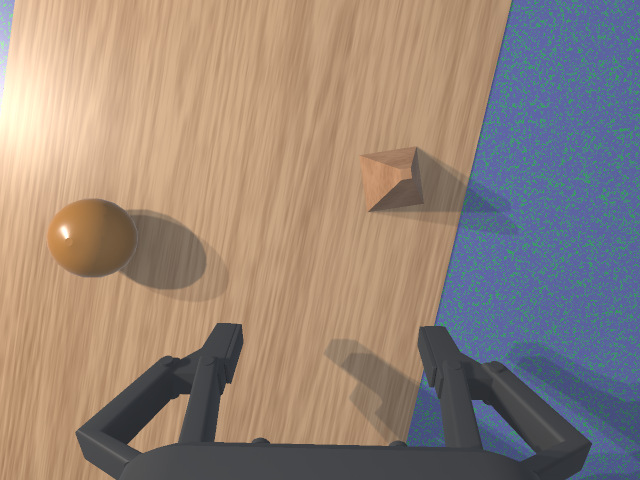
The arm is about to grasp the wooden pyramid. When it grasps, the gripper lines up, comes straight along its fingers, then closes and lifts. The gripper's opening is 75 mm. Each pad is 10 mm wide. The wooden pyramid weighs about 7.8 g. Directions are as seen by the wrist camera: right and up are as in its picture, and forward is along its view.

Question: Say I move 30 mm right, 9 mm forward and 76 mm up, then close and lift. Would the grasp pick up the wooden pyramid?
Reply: Yes

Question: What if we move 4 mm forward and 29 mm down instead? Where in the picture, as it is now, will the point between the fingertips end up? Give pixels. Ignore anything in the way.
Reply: (329, 398)

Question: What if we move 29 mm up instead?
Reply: (330, 265)

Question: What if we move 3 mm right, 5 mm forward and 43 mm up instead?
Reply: (335, 233)
